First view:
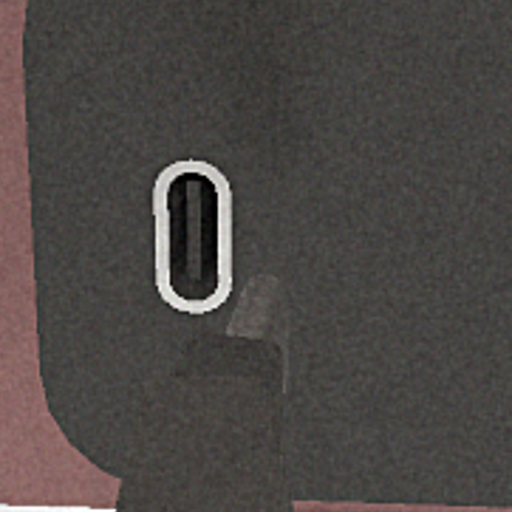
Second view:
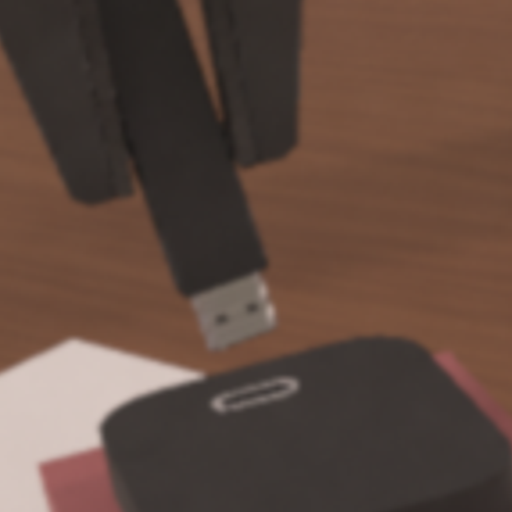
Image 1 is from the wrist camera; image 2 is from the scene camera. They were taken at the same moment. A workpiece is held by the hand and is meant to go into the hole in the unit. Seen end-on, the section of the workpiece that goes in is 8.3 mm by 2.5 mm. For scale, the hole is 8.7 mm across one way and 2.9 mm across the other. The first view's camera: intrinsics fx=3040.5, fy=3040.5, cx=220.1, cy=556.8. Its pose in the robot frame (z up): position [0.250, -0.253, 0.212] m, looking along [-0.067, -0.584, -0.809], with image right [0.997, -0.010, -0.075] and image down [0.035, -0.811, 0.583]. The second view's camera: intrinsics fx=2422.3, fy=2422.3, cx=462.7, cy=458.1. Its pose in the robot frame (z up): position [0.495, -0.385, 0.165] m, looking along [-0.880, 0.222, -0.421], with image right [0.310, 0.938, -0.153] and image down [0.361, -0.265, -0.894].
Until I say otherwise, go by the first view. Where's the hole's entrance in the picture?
(193, 237)
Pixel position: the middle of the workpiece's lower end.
(267, 330)
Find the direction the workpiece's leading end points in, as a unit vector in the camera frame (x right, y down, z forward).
[0.24, -0.65, 0.72]
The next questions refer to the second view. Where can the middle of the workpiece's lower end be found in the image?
(244, 338)
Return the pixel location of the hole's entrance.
(255, 394)
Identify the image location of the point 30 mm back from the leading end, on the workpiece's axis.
(155, 85)
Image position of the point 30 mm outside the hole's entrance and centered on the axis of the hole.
(204, 150)
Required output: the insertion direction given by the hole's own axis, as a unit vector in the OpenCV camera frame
[0.15, 0.89, 0.42]
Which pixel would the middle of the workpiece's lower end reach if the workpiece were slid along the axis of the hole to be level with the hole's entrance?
(259, 411)
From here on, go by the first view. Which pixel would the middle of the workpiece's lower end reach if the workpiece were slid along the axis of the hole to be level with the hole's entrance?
(277, 250)
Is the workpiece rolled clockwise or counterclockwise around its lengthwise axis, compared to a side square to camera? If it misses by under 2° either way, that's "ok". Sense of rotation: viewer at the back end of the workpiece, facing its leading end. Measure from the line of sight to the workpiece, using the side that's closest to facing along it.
Counterclockwise
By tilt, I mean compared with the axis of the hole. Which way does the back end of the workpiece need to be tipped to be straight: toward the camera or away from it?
The back end needs to be tipped toward the camera.
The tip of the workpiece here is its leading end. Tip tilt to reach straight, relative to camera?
7° away from the camera.
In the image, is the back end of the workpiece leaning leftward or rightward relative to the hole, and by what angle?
Leftward, 9°
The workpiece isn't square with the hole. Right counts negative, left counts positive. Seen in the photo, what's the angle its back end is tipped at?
9°
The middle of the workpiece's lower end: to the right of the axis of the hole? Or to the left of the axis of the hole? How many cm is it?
Right, 0.50 cm
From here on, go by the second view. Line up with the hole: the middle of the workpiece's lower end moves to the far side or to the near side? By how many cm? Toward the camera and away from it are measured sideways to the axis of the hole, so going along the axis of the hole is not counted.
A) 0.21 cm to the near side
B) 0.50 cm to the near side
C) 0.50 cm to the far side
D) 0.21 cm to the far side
C
